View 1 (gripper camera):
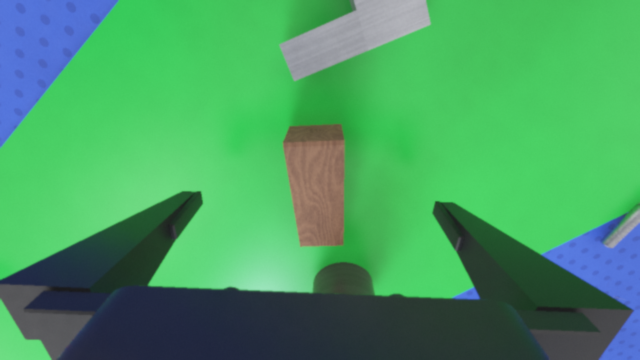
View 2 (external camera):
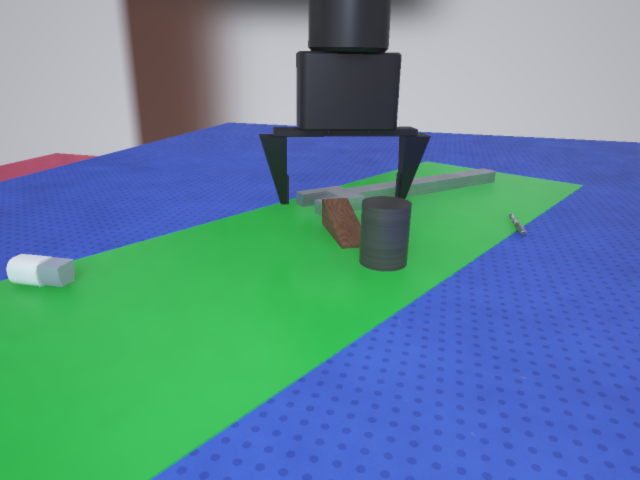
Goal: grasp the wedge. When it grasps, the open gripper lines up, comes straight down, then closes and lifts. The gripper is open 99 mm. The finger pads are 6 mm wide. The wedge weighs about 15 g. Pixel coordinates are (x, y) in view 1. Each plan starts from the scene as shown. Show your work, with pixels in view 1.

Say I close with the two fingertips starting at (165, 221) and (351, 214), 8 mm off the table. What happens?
Way in: clear.
The fingers overlap it by 4 mm from their tips.
They meet a corner or a slope.
That's too steep for friction to hold.
Answer: It slips out of the fingers as they lift.

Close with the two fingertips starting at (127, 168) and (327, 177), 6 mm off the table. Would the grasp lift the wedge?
Way in: a finger hits the wedge at (328, 183).
Answer: No
